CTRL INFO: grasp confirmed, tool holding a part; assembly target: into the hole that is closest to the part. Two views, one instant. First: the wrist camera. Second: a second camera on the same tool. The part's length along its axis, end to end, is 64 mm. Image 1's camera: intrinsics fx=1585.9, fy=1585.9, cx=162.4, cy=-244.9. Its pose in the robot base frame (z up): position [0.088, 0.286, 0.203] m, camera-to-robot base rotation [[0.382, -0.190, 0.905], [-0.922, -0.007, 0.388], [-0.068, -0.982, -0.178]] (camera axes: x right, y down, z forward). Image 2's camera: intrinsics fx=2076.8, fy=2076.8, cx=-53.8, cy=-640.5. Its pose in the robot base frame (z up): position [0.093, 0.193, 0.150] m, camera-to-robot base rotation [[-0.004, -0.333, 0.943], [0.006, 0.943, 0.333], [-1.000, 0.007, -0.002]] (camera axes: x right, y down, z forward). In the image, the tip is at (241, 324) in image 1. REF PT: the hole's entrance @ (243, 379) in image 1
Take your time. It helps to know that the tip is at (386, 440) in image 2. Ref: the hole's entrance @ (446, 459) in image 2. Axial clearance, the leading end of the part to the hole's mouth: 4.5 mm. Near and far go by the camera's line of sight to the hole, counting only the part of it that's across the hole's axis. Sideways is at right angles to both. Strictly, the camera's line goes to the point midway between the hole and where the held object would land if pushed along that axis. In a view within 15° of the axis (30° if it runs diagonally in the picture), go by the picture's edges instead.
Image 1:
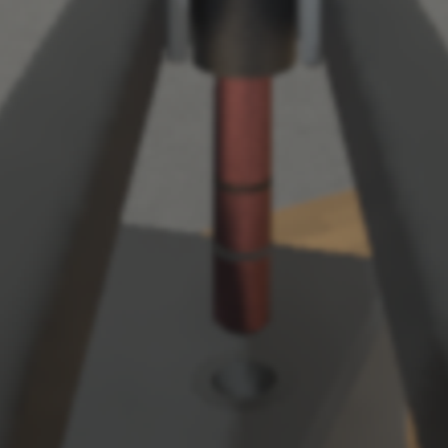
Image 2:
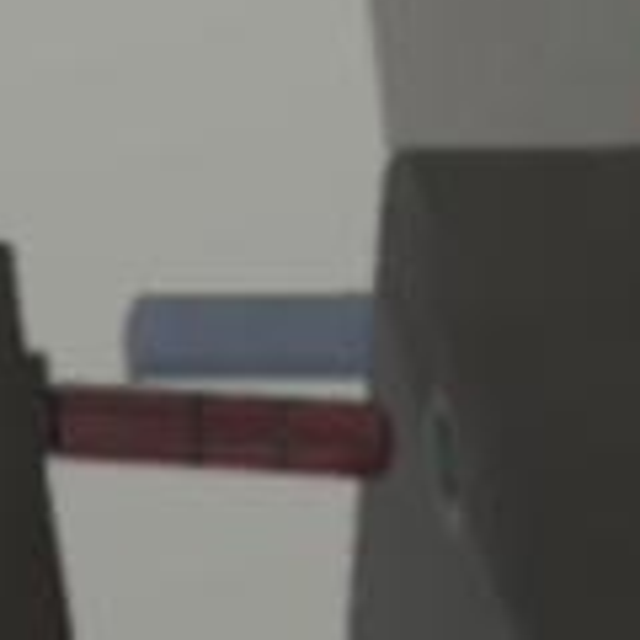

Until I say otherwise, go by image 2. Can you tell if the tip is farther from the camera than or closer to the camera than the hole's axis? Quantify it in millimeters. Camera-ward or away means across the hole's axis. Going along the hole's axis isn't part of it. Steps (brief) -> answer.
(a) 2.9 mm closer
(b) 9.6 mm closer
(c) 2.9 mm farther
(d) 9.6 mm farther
Image 2: tip at (386, 440), hole at (446, 459)
Image 1: tip at (241, 324), hole at (243, 379)
Let g be the gap along the axis, d the offset away from image 2's camera, and s the offset downward in image 2
s ≈ -1.5 mm
In image 2 it looks 5.0 mm out along the axis: 0.98 g + 0.21 d = 5.0
In image 1 it looks 0.1 mm across the axis (right is positive): -0.43 d - 0.9 s = 0.1
Solving: g = 4.5 mm, d = 2.9 mm
Answer: c
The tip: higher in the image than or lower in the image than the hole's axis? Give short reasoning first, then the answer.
Tip at (386, 440), hole at (446, 459)
Gap along the axis ≈ 4.5 mm
Pushed straight in, it lands at (437, 440)
Its miss has a component of 19.2 px up in the image
Scale that way ≈ 13.06 px/mm
Offset = 19.2 / 13.06 = 1.5 mm
Answer: Higher
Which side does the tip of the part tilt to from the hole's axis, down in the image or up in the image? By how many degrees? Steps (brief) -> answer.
Tip at (386, 440)
20 mm back along its center line: (159, 427)
If it were straight, that would be at (158, 442)
The difference has a component of 15.3 px up in the image
At about 12.85 px/mm, that's 15.3 / 12.85 = 1.2 mm
Its back end leans asin(1.2 / 20) = 3° that way, so its tip points down in the image
Answer: Down, 3 degrees
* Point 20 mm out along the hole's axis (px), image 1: (232, 203)
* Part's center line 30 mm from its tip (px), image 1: (243, 59)
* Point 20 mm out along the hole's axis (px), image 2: (214, 461)
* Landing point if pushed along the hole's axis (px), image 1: (243, 362)
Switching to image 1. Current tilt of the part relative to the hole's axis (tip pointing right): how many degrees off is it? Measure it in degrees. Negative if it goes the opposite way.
-4
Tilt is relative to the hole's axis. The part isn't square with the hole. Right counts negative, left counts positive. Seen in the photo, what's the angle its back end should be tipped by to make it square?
4°
